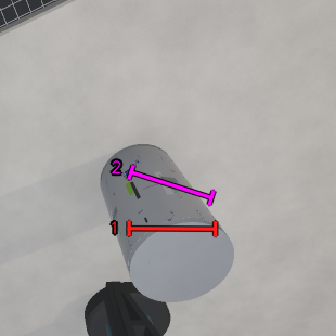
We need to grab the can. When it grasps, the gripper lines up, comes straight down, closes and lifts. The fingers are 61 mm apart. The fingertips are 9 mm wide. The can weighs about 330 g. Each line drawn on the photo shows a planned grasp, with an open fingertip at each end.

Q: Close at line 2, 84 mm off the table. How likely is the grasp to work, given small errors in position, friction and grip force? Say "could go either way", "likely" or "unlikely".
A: unlikely
